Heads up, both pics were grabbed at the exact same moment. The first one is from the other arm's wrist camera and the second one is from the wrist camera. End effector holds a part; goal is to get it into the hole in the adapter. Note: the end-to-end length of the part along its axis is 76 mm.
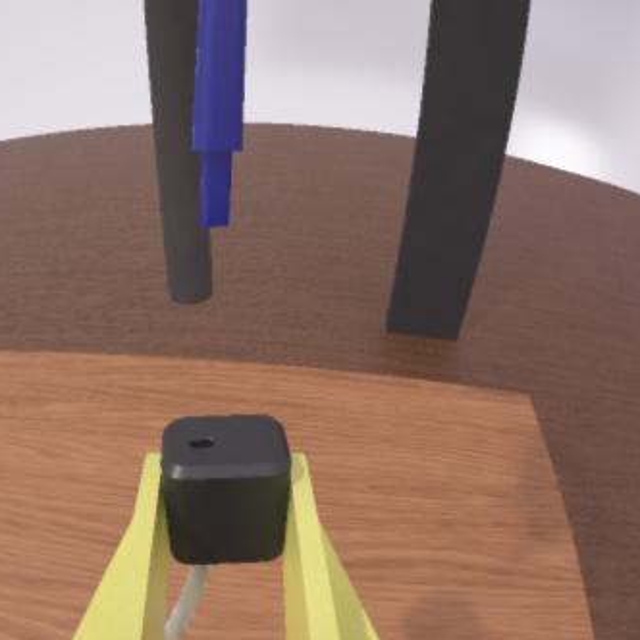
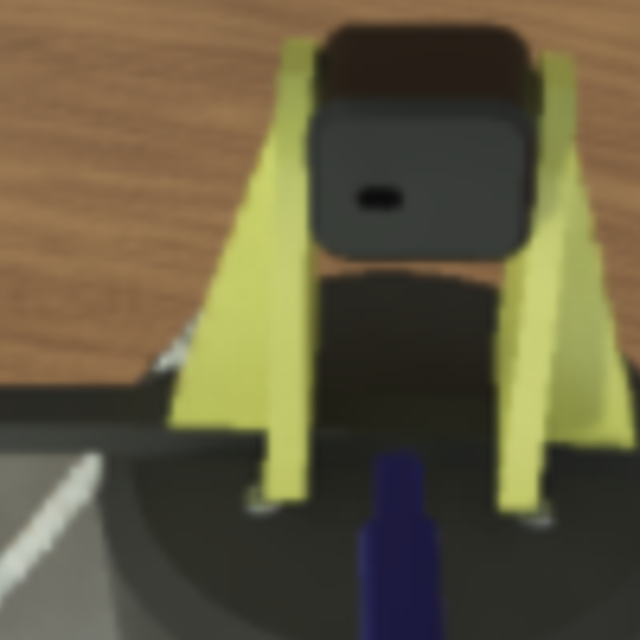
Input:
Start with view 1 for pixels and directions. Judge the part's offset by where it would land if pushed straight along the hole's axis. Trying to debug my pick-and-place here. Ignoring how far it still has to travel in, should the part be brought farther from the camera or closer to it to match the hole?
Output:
Farther
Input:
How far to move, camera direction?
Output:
5.0 mm away from the camera.
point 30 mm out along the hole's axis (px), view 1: (195, 282)
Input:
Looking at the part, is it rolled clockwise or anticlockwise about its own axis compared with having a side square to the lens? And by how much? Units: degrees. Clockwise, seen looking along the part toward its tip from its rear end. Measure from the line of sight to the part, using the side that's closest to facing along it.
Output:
Hard to tell from this view: probably between 13° clockwise and 18° anticlockwise. I'd look again from closer, or from another side.
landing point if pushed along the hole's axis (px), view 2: (408, 242)
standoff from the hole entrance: 39.9 mm
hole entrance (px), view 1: (201, 443)
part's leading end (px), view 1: (214, 225)
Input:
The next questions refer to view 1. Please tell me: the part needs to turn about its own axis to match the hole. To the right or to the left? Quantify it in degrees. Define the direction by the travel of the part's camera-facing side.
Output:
Unclear from this view: probably between 17° left and 14° right. A closer look or another angle would help.
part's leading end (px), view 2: (396, 462)
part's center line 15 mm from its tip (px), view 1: (218, 118)
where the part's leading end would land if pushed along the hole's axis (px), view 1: (219, 459)
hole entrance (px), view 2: (379, 199)
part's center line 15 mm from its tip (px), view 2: (401, 572)
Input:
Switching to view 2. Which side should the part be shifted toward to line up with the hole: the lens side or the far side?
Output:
the lens side
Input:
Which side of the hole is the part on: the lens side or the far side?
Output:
the far side
